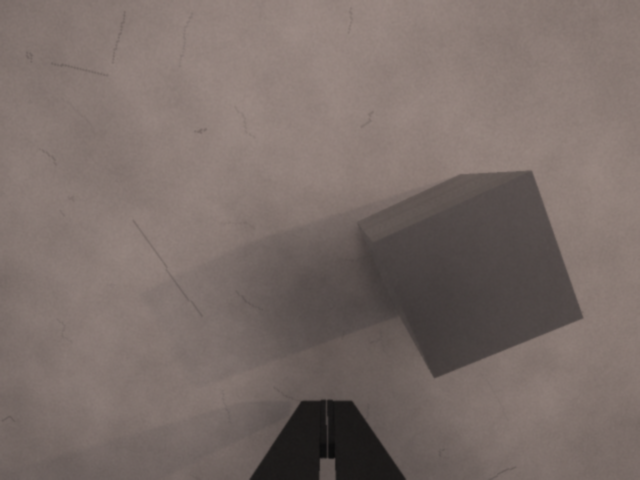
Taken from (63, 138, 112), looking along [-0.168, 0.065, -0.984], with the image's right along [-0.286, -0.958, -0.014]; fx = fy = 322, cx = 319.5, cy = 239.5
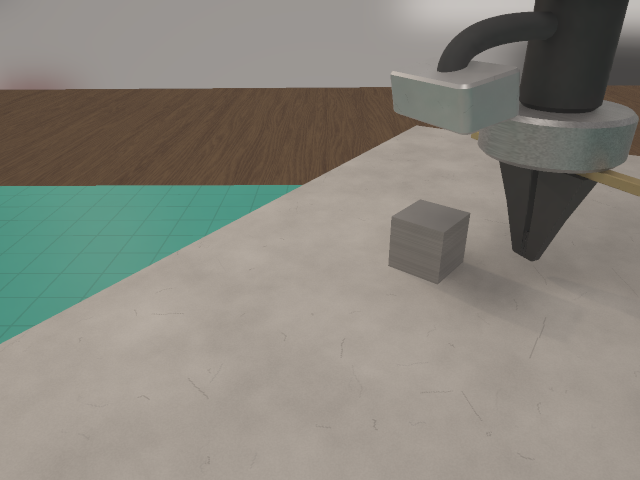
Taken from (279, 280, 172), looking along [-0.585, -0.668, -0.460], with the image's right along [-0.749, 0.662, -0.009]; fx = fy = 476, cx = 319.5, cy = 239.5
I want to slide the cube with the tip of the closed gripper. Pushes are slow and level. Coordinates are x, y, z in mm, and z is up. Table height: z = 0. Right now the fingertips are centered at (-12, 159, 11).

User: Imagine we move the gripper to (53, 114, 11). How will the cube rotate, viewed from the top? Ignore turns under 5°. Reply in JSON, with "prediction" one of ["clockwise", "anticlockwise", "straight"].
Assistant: {"prediction": "clockwise"}

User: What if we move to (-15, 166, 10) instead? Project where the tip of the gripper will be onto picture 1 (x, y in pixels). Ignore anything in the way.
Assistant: (310, 415)

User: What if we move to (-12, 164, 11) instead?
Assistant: (314, 409)

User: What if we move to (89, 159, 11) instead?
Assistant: (232, 117)

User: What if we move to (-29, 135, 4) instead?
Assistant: (401, 414)

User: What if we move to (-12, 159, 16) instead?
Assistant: (328, 414)
